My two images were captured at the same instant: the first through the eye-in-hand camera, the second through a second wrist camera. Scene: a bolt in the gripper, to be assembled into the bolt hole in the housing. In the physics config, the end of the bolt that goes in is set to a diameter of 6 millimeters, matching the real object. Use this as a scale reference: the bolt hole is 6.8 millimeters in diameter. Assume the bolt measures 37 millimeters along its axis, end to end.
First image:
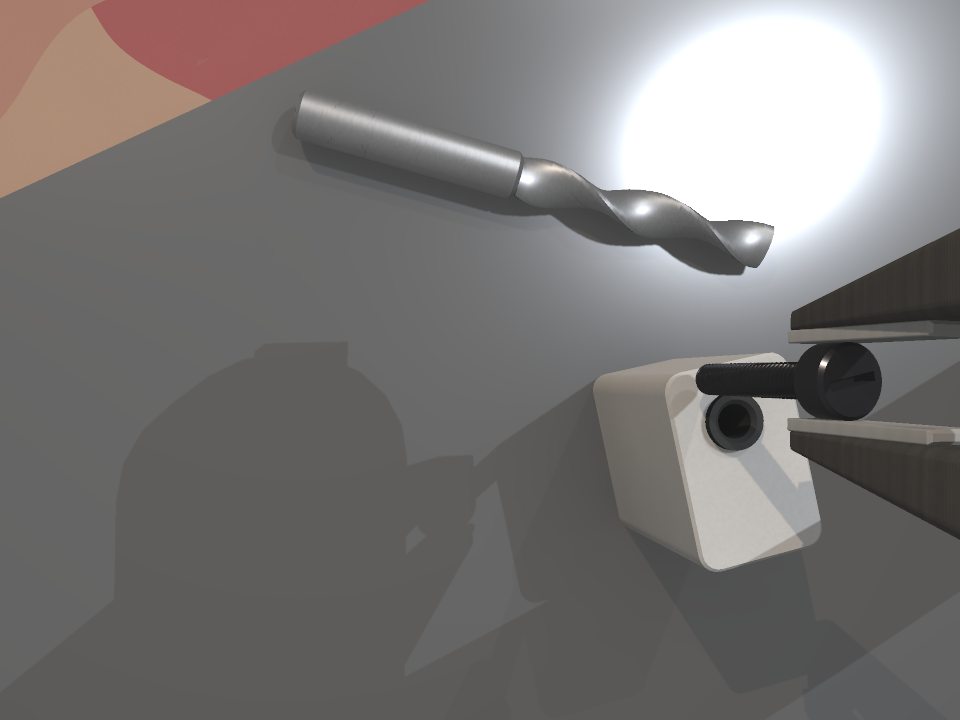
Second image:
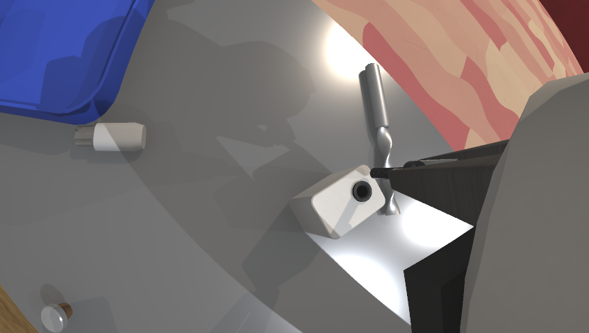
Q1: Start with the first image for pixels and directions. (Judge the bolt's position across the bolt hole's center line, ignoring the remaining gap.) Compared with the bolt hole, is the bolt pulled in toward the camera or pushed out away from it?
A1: Pulled in
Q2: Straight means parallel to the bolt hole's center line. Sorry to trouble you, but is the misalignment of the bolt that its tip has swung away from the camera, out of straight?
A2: No
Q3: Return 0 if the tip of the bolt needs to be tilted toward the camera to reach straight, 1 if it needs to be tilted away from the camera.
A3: 1
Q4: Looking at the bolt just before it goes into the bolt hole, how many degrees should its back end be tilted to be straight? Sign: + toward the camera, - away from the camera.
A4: +7.5°
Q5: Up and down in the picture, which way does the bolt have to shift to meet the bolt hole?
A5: Down
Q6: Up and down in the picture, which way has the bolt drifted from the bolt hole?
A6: Up
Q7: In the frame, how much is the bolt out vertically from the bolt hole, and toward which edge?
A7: 7.7 mm, toward the top edge
